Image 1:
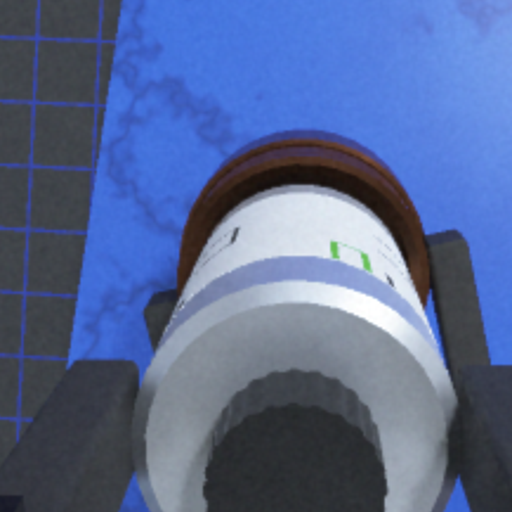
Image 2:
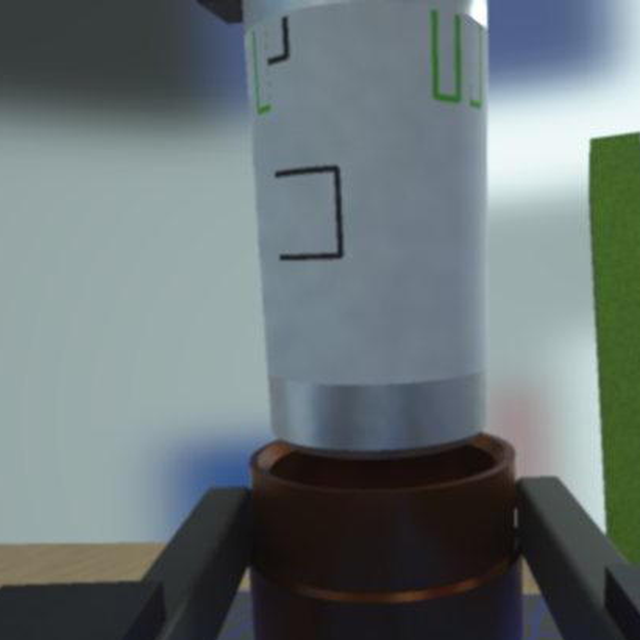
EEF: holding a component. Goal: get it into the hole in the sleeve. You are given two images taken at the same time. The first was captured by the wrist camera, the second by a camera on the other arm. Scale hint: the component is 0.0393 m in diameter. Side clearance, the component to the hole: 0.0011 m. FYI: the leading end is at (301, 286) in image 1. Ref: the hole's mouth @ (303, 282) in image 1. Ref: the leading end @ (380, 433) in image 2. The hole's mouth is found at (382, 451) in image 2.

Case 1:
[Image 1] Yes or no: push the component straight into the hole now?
Yes. It's lined up and straight, so guide it straight in.
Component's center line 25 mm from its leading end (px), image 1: (300, 321)
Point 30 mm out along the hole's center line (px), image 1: (302, 323)
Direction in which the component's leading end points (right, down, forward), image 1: [0.01, -0.21, 0.98]
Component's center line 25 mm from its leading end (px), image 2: (375, 295)
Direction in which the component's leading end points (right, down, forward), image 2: [0.03, 0.98, 0.22]
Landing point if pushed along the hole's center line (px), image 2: (380, 451)
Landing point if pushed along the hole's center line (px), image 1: (301, 282)
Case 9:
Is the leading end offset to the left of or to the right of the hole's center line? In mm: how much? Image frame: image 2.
0.4 mm left
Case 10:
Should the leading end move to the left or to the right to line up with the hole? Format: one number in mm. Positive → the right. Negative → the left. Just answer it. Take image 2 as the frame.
0.4
